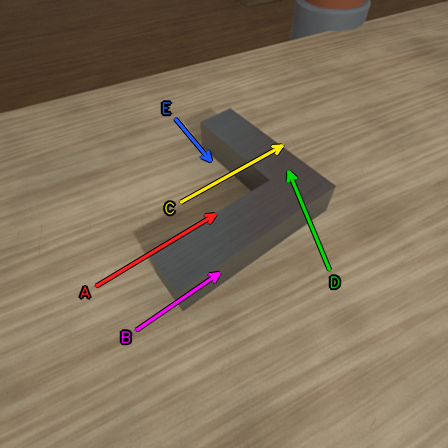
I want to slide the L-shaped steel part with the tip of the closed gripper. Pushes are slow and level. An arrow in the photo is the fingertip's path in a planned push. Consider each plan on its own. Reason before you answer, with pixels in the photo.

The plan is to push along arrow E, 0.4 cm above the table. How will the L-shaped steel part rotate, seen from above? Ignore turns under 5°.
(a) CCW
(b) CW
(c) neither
Center of mass: (247, 195)
Path: (175, 119) to (210, 160)
Looking along the push, its line passes 0.1 cm right of the center of mass.
That leaves almost no lever to turn it.
Answer: c

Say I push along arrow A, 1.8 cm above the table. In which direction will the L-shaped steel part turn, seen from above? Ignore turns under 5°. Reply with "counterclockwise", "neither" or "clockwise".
Center of mass: (247, 195)
Path: (97, 285) to (214, 214)
Looking along the push, its line passes 0.4 cm right of the center of mass.
That leaves almost no lever to turn it.
Answer: neither
